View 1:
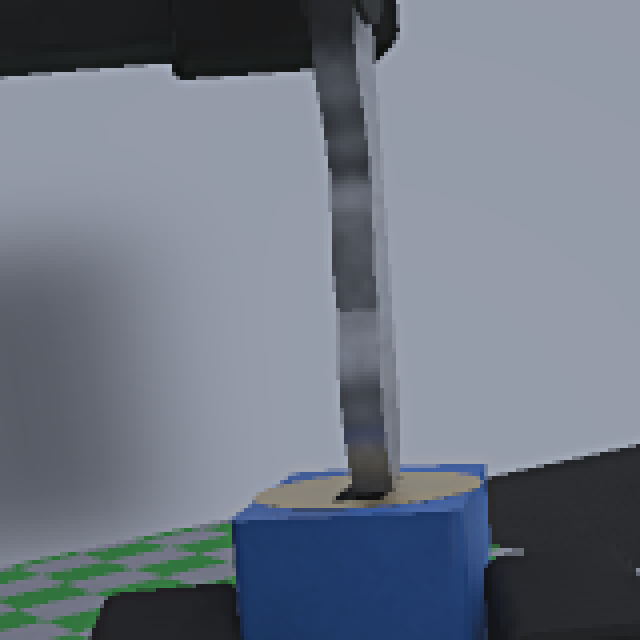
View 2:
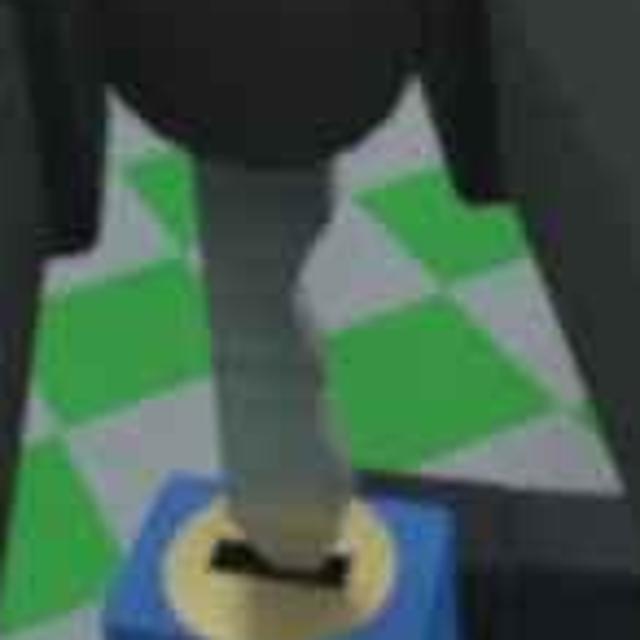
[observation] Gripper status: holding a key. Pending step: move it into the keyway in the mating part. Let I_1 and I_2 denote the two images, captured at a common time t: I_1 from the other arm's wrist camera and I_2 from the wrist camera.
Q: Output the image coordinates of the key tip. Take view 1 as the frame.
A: (376,489)
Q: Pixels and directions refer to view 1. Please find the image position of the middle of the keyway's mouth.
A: (368,489)
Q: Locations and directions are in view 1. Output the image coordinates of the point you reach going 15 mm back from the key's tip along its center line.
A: (358,242)
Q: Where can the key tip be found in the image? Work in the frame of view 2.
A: (301,556)
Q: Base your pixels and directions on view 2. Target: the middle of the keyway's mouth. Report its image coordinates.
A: (279,563)
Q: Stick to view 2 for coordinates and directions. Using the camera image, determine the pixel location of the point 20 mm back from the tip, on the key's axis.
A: (275,271)
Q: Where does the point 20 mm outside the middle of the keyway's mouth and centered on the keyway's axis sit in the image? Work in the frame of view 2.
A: (253,278)
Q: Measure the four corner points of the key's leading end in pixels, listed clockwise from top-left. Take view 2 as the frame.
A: (286,539), (325,544), (316,573), (276,567)
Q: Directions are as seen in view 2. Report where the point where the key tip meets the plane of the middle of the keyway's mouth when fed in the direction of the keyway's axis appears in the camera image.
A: (301,558)
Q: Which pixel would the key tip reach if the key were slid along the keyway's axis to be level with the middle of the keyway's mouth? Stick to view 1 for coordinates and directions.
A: (376,491)
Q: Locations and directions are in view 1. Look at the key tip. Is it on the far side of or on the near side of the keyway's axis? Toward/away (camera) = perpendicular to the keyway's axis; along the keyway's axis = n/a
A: Near side
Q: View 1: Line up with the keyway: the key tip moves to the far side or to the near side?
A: Far side
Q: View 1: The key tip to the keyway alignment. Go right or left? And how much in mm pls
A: Left, 0.5 mm
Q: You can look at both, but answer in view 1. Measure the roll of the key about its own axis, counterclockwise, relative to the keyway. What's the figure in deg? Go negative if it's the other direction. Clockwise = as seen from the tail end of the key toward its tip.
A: +1
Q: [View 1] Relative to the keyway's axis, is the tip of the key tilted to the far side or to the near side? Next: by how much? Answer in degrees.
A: 0 deg
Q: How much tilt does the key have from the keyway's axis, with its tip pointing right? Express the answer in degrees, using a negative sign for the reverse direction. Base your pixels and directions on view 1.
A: 0
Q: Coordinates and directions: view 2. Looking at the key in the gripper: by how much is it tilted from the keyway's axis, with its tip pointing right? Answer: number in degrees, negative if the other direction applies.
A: 0
